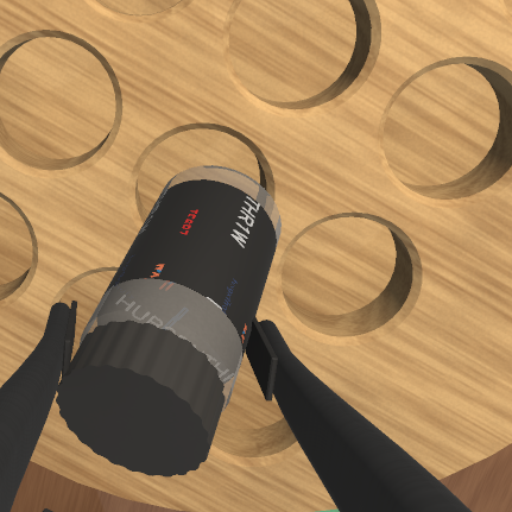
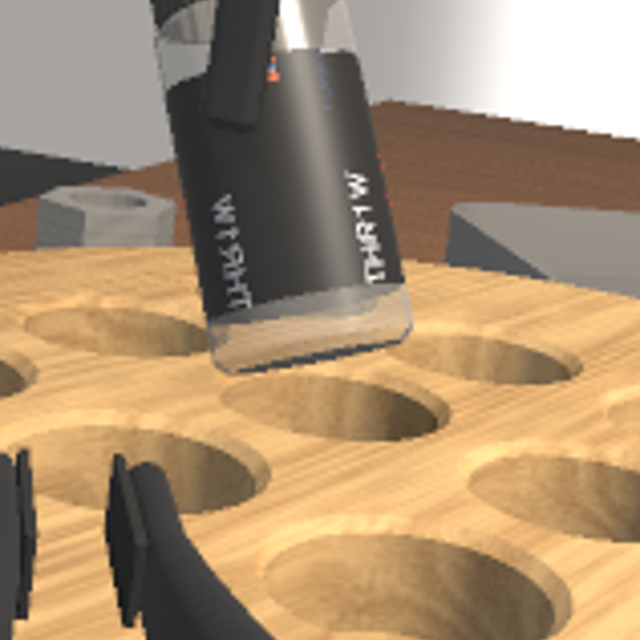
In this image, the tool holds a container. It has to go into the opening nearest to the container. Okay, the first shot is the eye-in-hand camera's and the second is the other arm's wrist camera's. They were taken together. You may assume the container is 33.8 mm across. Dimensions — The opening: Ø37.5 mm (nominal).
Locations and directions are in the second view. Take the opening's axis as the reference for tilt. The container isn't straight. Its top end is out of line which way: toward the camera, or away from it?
away

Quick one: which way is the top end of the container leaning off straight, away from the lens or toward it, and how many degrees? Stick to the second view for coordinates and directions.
Away from the lens, 20°

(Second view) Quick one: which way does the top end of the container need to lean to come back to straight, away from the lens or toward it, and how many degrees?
Toward the lens, 20°

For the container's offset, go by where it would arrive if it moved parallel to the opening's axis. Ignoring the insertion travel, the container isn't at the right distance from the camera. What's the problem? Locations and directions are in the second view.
It's too close to the camera.

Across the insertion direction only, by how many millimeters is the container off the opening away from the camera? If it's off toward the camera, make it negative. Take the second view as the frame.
-4.7 mm

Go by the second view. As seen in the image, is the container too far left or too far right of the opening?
Too far left

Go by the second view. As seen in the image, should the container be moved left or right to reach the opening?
Right

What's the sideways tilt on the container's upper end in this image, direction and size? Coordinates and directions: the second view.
Left, 18°

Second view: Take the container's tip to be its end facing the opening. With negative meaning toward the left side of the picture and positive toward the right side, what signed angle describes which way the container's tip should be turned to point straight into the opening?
-18°

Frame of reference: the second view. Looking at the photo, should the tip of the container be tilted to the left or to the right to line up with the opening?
To the left.
